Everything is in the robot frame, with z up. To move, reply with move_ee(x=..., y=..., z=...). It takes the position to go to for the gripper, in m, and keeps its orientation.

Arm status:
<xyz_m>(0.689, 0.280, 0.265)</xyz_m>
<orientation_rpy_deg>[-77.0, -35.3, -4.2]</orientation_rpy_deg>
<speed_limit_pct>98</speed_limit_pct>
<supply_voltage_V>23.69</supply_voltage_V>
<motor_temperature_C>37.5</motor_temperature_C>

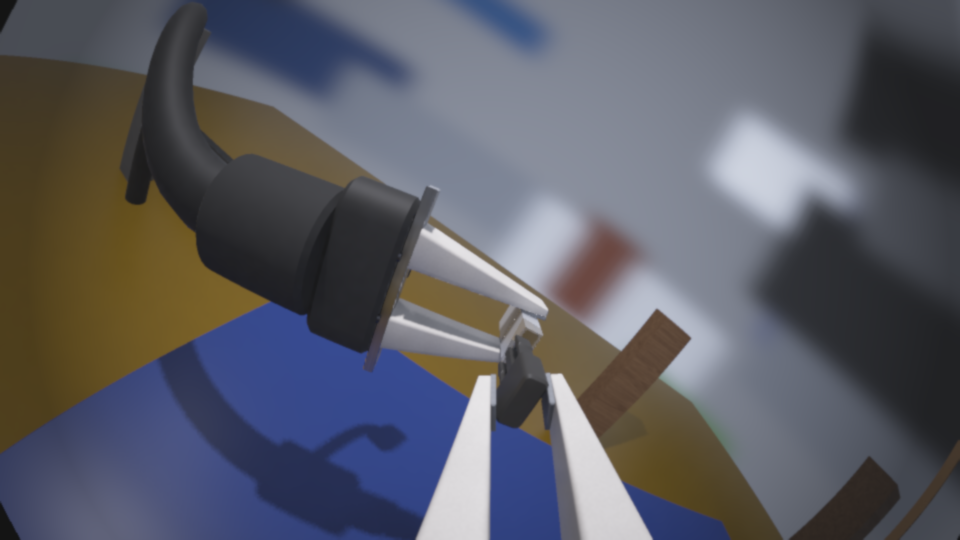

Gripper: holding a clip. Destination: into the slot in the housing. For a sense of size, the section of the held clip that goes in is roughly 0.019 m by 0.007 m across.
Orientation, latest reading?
[-77.0, -35.3, -4.2]

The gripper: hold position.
move_ee(x=0.689, y=0.280, z=0.265)
